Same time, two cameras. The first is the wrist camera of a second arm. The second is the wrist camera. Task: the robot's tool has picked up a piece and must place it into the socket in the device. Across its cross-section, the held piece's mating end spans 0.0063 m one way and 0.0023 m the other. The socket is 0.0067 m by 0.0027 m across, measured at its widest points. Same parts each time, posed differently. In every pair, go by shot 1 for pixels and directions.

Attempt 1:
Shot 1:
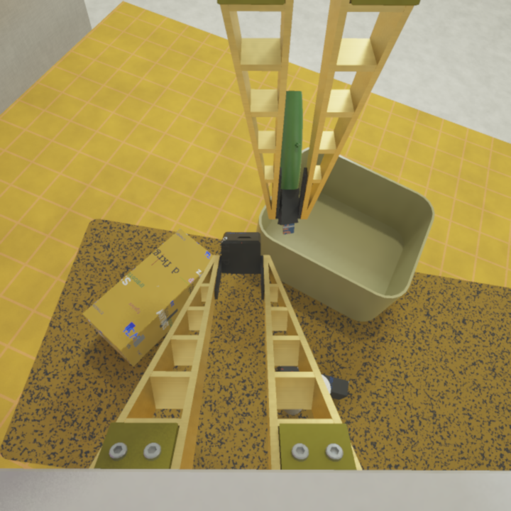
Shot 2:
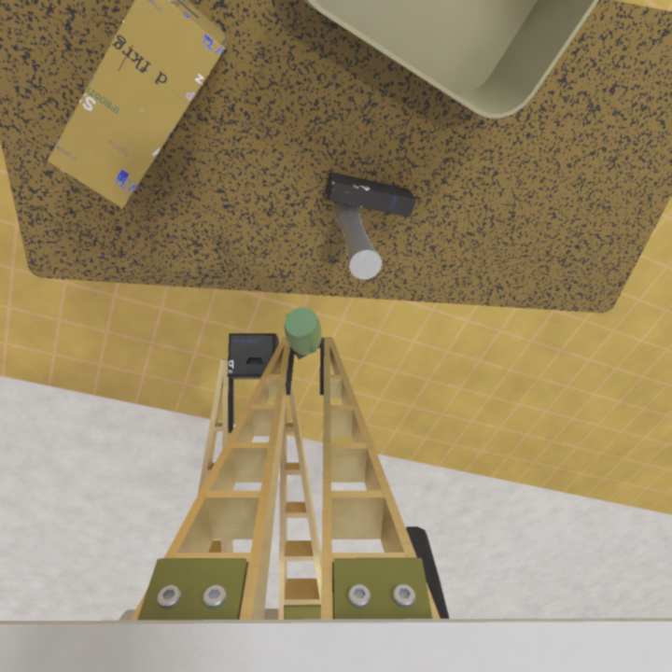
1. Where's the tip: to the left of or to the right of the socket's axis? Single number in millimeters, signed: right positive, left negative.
20
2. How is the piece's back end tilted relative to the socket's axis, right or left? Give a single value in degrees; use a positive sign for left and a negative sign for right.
0
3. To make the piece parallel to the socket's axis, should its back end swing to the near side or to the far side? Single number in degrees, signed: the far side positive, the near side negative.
0
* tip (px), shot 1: [287, 233]
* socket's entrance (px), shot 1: [244, 237]

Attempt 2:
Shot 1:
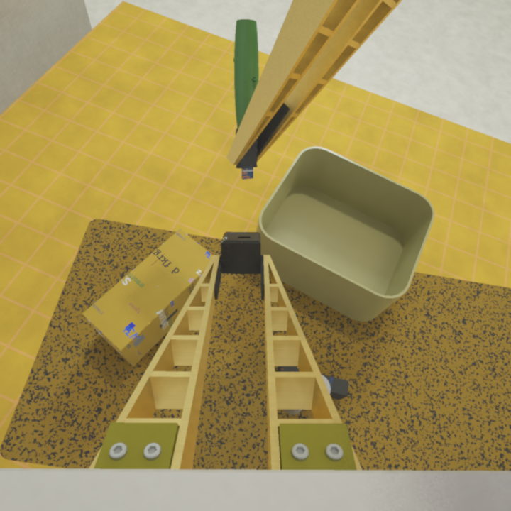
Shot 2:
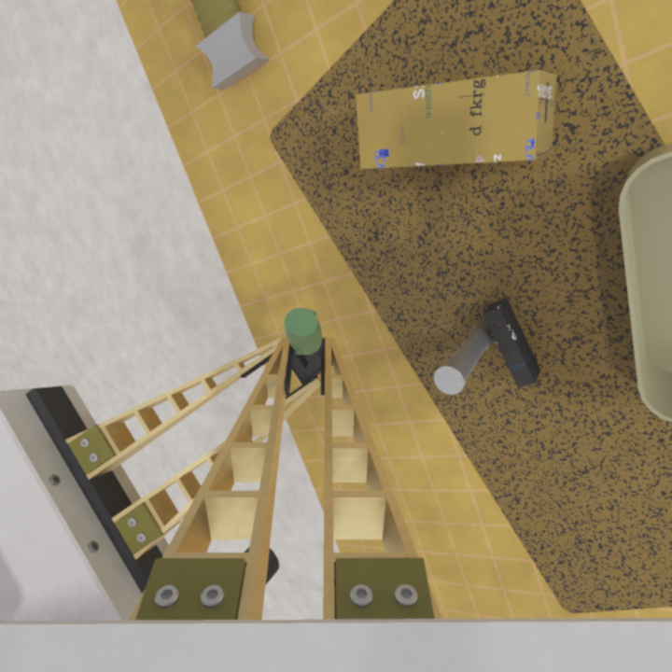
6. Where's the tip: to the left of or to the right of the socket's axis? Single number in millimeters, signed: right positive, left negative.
1
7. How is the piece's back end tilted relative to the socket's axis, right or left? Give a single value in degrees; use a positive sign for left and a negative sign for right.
0
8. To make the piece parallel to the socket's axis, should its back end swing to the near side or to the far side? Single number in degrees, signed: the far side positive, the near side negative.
0
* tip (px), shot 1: [246, 178]
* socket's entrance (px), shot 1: [244, 237]
